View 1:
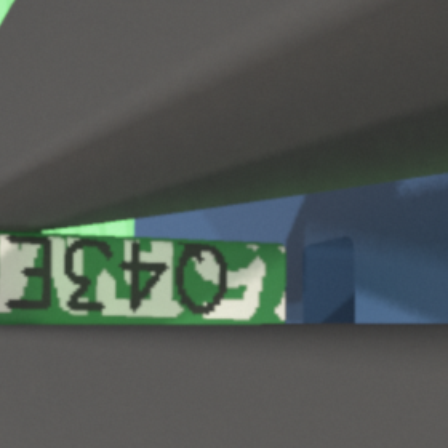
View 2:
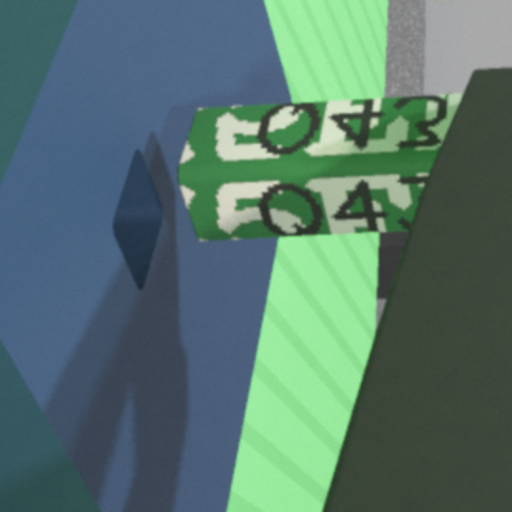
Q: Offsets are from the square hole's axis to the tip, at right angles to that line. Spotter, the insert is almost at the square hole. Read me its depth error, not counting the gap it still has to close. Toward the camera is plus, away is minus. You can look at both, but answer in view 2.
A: -3.6 mm
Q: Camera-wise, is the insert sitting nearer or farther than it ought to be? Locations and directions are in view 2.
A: farther
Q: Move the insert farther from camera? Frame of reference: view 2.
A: No
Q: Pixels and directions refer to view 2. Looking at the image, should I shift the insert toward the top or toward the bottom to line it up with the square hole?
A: Shift it toward the bottom of the image.
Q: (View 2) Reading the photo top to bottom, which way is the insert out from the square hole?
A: Toward the top
